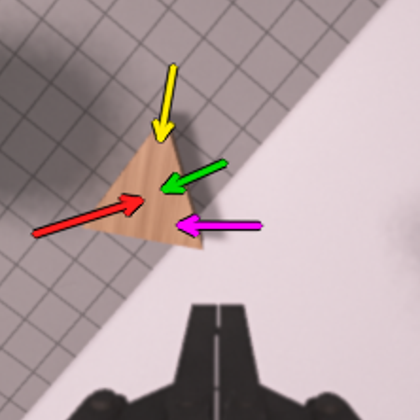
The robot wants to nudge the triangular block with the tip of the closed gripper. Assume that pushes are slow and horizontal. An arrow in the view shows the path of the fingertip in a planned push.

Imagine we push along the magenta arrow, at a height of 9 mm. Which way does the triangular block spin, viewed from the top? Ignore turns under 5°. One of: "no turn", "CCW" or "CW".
CW
